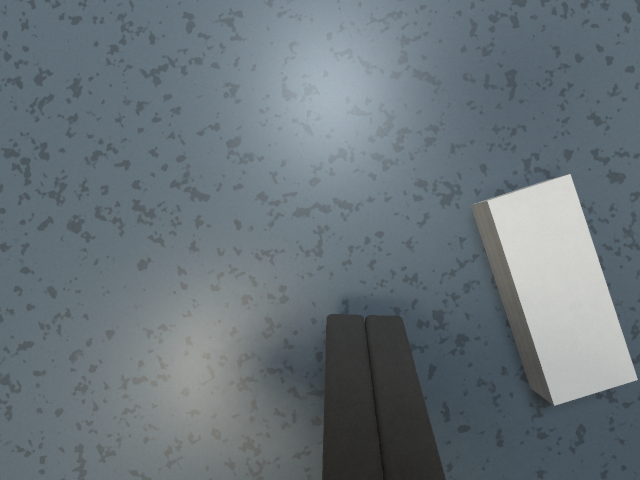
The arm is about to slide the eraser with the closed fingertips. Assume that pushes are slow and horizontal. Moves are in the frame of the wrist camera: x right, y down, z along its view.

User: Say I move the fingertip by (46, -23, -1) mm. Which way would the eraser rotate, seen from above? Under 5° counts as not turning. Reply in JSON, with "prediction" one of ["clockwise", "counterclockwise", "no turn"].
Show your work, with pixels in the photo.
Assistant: The push goes from (362, 338) to (530, 255).
In the photo, it goes mostly right.
The center of mass is at (549, 287).
The push's line passes above the center of mass.
Pushing right, above the center of mass, turns it clockwise.
Answer: {"prediction": "clockwise"}

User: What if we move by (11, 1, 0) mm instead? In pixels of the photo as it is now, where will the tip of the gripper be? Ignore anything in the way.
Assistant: (402, 341)

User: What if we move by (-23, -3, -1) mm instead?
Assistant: (280, 330)

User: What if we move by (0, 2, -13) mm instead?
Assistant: (368, 359)
